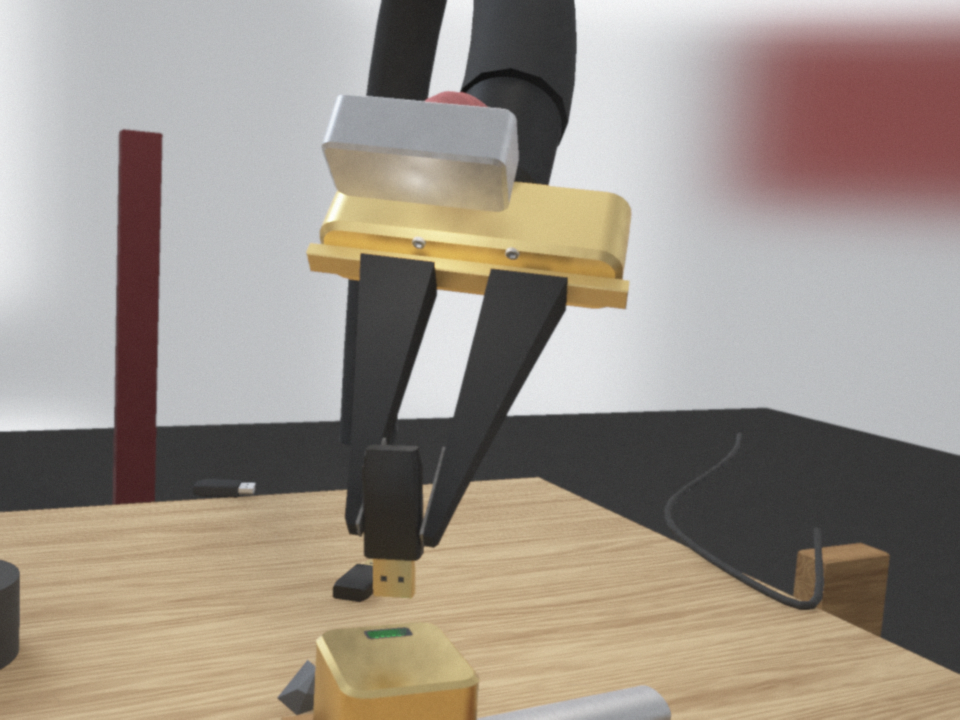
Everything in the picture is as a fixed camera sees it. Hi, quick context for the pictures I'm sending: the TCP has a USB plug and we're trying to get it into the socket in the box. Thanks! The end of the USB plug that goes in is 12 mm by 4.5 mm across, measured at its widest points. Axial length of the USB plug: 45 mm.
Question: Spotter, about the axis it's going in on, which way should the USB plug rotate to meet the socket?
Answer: Counterclockwise
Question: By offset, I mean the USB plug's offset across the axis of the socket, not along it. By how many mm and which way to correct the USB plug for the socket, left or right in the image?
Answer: 1.2 mm left
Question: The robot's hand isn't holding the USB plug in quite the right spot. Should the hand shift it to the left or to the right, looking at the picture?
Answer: It should shift it to the left.
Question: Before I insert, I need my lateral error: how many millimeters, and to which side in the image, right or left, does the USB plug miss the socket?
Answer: 1.2 mm, right
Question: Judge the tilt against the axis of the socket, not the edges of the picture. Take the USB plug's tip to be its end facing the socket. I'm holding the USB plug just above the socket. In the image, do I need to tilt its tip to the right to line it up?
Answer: No
